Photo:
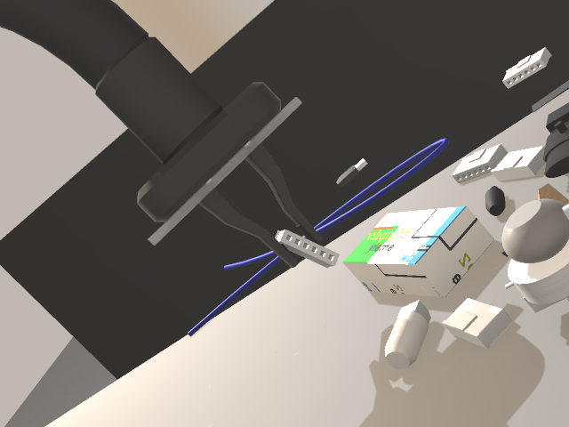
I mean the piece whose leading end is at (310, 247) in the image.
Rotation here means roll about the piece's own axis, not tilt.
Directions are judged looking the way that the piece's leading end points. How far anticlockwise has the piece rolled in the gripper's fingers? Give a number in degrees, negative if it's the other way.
-21

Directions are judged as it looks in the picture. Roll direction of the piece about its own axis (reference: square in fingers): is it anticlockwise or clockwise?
anticlockwise

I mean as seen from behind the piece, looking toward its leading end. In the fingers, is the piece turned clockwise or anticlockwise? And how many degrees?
clockwise, 21°

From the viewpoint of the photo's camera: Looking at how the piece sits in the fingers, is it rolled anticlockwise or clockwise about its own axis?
anticlockwise
